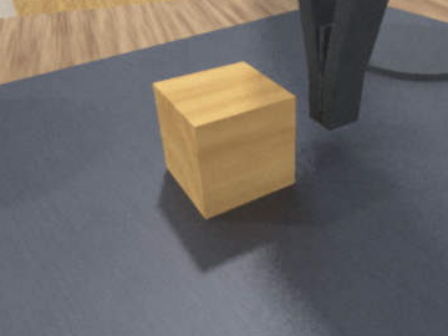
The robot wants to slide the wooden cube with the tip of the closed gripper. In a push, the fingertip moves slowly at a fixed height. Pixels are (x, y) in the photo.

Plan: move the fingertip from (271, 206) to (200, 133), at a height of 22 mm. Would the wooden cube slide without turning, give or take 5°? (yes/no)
no
